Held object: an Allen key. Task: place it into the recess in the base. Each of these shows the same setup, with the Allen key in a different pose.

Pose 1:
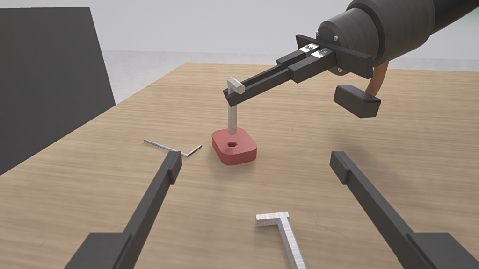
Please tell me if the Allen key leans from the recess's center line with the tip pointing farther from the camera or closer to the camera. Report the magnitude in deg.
1 degree farther

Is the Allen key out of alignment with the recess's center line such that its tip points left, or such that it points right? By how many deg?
2 degrees left
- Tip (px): [232, 133]
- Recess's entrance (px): [232, 144]
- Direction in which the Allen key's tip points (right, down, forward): [-0.02, 0.87, 0.49]
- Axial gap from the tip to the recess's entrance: 9 mm

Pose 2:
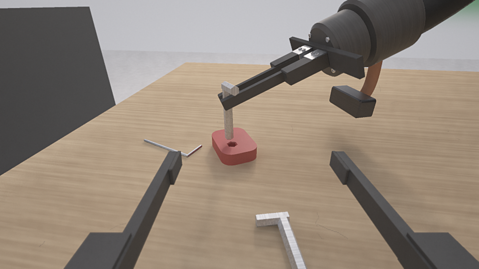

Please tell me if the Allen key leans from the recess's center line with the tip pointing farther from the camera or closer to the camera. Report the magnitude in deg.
4 degrees closer

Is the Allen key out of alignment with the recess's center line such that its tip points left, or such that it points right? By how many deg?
1 degree right
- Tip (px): [229, 138]
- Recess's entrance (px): [232, 144]
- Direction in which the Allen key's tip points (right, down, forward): [0.03, 0.91, 0.41]
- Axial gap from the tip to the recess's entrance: 6 mm

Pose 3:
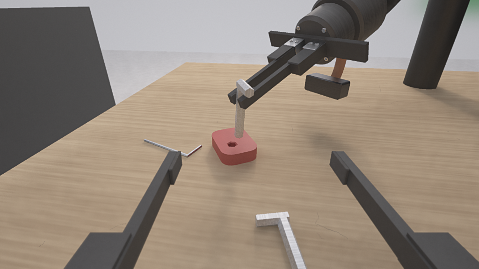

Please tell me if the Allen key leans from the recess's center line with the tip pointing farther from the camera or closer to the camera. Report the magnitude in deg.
3 degrees farther

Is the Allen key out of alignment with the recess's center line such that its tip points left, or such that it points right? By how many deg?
3 degrees left
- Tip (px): [238, 136]
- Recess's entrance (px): [232, 144]
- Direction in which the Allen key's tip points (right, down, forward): [-0.05, 0.85, 0.52]
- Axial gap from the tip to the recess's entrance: 11 mm

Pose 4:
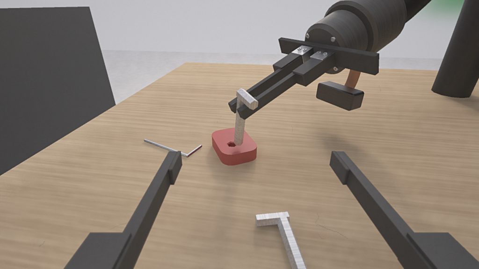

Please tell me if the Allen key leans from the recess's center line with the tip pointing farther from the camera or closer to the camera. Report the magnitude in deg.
8 degrees farther

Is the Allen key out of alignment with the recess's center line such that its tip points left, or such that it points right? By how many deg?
4 degrees left
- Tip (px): [238, 143]
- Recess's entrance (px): [232, 144]
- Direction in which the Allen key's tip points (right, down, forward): [-0.07, 0.80, 0.59]
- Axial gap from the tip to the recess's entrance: 5 mm

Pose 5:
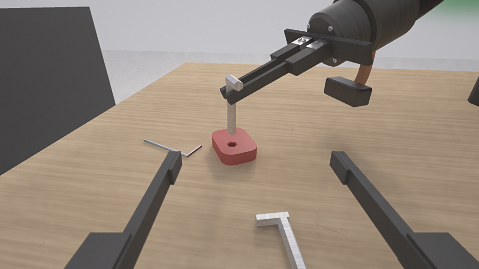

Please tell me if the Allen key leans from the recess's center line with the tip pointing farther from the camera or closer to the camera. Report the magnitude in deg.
0 degrees

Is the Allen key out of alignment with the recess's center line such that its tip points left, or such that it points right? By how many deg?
0 degrees
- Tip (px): [231, 132]
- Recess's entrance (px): [232, 144]
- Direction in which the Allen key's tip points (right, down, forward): [0.00, 0.88, 0.48]
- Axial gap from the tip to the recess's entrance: 15 mm

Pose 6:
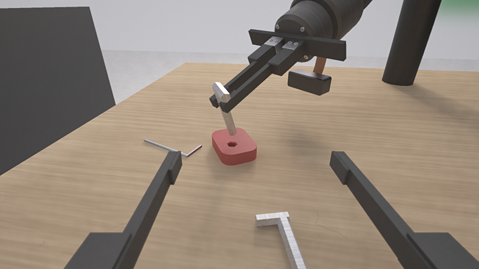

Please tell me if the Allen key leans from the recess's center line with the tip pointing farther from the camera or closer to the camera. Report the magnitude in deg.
13 degrees farther

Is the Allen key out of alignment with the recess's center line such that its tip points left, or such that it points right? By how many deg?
13 degrees right
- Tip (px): [232, 133]
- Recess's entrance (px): [232, 144]
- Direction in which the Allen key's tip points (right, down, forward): [0.22, 0.72, 0.65]
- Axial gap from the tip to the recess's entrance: 12 mm

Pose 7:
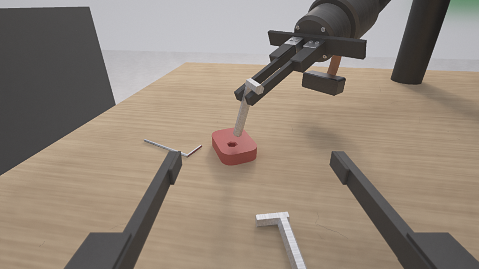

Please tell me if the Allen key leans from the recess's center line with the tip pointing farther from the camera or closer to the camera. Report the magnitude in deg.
6 degrees closer

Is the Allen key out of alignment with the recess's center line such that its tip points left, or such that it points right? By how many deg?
15 degrees left
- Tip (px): [236, 135]
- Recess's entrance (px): [232, 144]
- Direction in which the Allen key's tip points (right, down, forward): [-0.25, 0.89, 0.38]
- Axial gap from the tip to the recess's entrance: 10 mm

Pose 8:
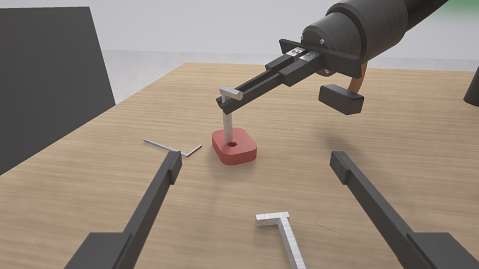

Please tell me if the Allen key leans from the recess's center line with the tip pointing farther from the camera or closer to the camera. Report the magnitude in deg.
1 degree farther

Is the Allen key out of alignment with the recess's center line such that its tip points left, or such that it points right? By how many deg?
2 degrees right
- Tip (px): [228, 140]
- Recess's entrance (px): [232, 144]
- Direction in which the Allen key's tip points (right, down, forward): [0.03, 0.87, 0.50]
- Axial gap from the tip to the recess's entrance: 3 mm
